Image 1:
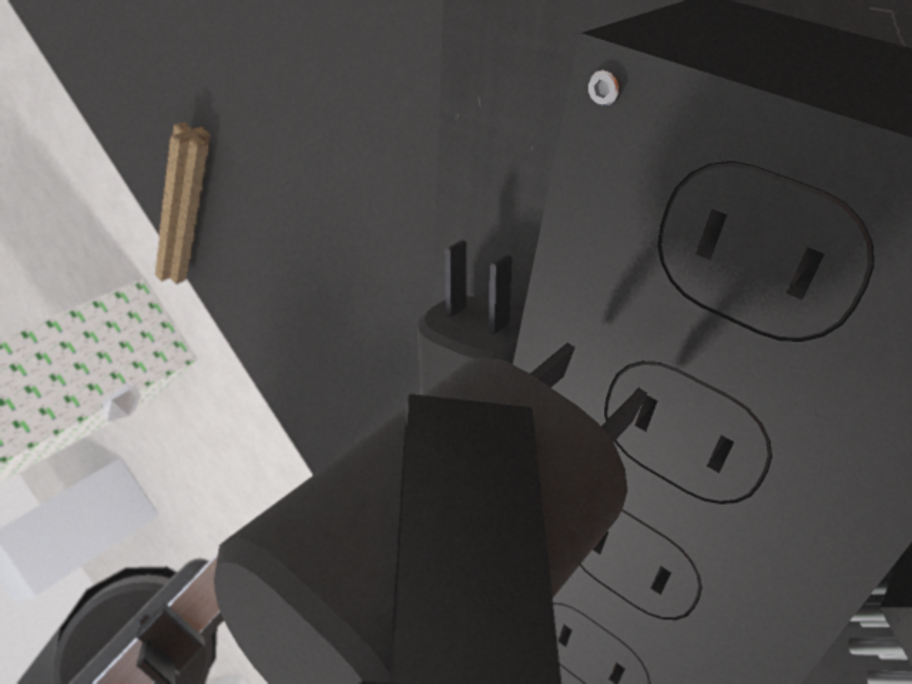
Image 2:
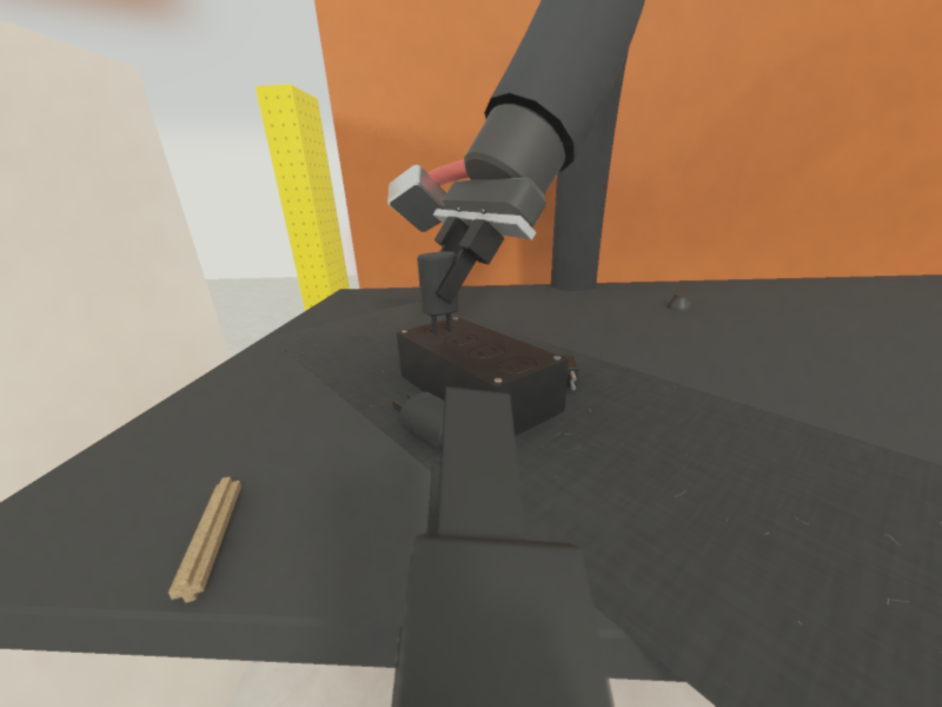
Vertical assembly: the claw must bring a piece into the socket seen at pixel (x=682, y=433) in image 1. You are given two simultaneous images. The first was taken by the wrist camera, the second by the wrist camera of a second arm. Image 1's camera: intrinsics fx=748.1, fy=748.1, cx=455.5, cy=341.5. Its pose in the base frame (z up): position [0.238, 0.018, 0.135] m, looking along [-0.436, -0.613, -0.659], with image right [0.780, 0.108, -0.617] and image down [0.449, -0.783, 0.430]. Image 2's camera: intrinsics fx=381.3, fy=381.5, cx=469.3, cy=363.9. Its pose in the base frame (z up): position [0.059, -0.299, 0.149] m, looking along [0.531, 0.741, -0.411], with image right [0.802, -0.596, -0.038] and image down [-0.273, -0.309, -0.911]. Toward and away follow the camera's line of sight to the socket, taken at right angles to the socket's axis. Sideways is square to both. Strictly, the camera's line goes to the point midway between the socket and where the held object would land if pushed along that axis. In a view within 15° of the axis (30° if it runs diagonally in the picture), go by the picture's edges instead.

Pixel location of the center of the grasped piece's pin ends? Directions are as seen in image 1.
(601, 380)
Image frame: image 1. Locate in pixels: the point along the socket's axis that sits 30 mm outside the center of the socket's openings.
(585, 551)
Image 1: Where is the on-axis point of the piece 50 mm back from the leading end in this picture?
(375, 594)
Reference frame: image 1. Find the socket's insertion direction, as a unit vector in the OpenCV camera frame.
[0.62, -0.43, 0.66]
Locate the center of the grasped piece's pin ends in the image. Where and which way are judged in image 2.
(442, 333)
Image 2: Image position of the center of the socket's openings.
(461, 339)
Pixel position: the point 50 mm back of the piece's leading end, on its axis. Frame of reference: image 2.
(437, 269)
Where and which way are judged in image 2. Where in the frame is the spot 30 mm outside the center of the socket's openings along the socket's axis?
(459, 302)
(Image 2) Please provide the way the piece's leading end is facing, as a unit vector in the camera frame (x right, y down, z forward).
[0.04, 0.91, 0.41]
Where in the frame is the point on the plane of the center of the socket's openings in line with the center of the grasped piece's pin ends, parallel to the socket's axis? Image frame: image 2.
(443, 341)
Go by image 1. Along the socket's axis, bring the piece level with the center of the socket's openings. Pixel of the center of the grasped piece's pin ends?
(620, 361)
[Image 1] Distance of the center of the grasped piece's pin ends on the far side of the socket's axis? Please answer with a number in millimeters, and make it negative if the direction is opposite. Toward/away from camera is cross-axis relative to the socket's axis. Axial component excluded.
-2.7
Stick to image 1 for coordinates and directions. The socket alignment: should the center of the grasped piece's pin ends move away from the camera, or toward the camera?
Away
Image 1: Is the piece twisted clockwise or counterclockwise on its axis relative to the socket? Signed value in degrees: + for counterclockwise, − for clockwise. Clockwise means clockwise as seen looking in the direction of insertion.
-5
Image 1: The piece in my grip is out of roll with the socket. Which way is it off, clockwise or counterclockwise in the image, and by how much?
Clockwise, by 5°.
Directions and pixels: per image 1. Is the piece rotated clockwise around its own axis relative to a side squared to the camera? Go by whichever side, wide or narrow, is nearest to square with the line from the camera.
No
